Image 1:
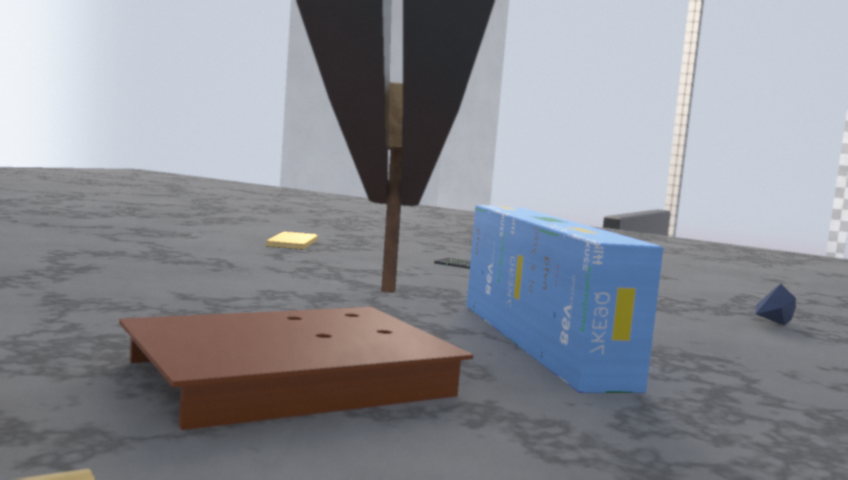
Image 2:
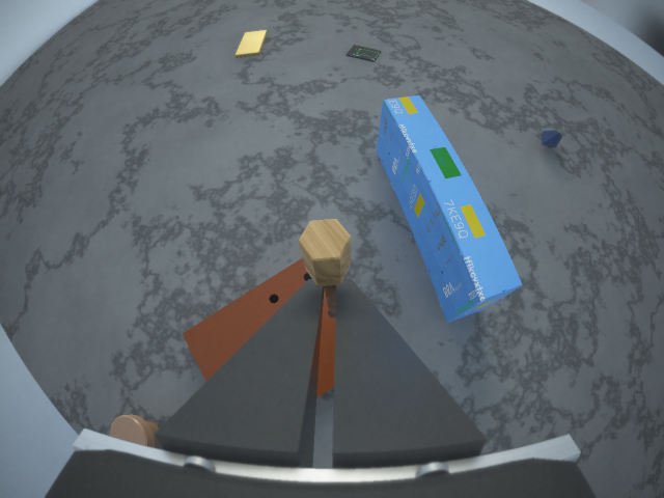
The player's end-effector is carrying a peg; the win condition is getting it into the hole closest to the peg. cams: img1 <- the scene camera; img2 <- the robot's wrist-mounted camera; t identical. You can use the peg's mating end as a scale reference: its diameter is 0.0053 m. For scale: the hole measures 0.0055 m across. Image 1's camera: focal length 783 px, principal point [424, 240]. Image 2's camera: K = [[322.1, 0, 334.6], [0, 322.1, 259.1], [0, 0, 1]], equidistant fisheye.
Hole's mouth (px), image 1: [384, 331]
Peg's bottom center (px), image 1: [388, 291]
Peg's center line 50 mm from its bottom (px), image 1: [397, 152]
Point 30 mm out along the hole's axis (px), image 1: [390, 250]
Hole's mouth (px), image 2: [333, 313]
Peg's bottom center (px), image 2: [333, 308]
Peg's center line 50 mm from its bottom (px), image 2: [328, 269]
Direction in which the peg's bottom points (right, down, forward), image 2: [0.03, 0.44, 0.90]
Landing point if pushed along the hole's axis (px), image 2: [333, 314]
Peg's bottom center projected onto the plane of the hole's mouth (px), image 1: [385, 332]
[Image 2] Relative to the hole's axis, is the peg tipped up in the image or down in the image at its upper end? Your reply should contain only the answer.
Up
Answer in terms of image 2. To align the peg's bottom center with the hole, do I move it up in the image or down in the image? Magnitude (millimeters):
Up, 1 mm
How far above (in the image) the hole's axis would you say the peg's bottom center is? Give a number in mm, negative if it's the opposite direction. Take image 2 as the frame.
-1
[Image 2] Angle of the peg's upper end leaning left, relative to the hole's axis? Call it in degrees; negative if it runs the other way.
1
